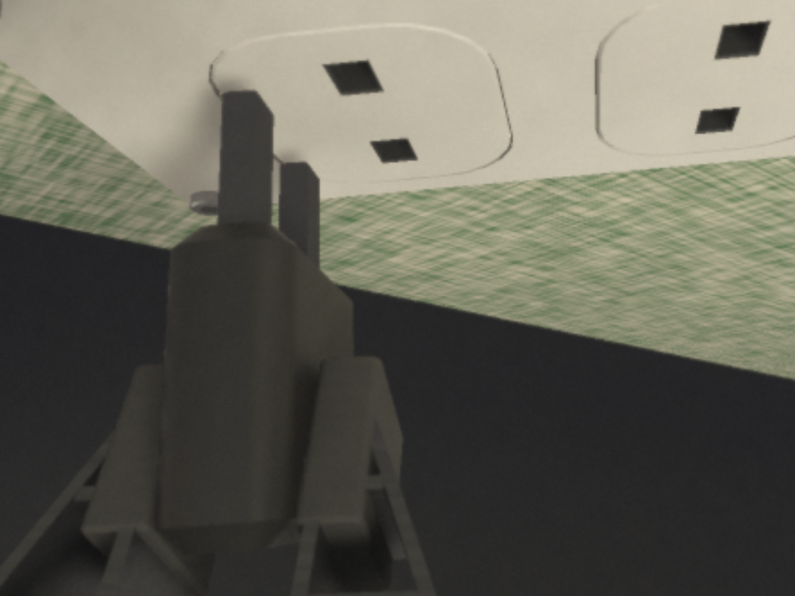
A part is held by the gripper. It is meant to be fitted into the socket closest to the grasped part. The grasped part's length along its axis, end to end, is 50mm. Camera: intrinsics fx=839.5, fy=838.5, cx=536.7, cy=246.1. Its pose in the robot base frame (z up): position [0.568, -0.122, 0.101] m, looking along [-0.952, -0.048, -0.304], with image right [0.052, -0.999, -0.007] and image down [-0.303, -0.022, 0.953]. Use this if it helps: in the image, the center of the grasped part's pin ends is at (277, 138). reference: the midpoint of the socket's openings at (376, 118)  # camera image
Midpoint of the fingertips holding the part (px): (278, 403)
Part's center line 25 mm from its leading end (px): (273, 325)
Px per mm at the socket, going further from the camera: 3.3
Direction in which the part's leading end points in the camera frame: [-0.07, -0.96, 0.28]
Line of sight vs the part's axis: 66°
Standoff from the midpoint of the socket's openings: 4 mm
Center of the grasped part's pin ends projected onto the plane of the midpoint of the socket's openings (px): (277, 110)
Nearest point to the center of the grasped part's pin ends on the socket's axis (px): (376, 144)
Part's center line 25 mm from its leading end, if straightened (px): (271, 324)
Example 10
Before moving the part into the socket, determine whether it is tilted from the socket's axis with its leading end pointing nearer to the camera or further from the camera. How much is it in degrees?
2° nearer
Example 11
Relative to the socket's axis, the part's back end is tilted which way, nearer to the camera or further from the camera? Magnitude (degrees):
2° further
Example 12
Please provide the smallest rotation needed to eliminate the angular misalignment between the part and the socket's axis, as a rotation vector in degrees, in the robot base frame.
[0, 2, 0]
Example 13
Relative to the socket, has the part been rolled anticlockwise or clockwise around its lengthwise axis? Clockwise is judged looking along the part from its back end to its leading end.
Clockwise
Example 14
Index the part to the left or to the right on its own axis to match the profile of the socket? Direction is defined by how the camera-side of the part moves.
Left
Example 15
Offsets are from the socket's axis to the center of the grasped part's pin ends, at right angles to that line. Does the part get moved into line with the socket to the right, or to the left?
right
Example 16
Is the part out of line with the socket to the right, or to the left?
left
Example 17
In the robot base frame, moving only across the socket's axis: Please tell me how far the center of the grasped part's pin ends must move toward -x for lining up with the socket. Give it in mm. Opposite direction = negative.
3
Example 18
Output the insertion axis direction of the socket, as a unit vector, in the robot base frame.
[-0.01, 0.08, -1.00]
